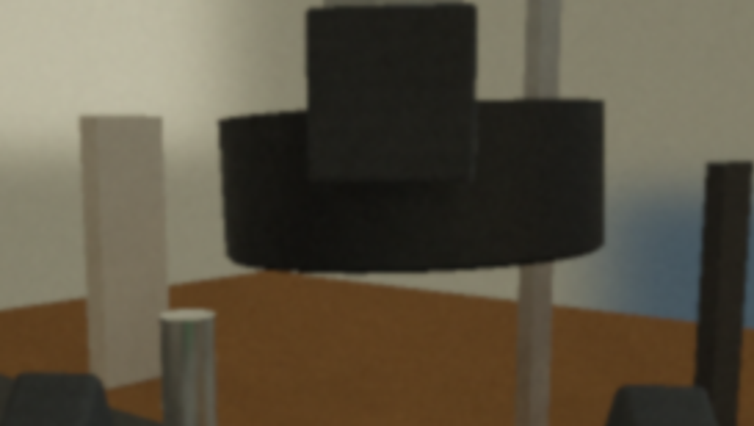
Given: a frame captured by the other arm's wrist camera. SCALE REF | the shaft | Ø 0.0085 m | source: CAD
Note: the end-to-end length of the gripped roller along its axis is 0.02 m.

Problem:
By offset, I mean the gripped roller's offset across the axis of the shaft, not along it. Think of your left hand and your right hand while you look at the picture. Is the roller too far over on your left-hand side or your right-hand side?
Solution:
It's too far over on the right-hand side.
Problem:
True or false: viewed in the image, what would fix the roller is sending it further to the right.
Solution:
False
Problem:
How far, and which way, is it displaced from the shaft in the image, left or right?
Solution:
34 mm right
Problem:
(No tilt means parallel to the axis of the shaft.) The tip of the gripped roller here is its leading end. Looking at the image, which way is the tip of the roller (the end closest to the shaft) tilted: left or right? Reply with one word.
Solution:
right
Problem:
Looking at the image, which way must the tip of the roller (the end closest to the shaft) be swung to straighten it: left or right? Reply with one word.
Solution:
left
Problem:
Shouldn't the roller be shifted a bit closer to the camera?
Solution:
No
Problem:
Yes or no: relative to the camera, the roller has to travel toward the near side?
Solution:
No
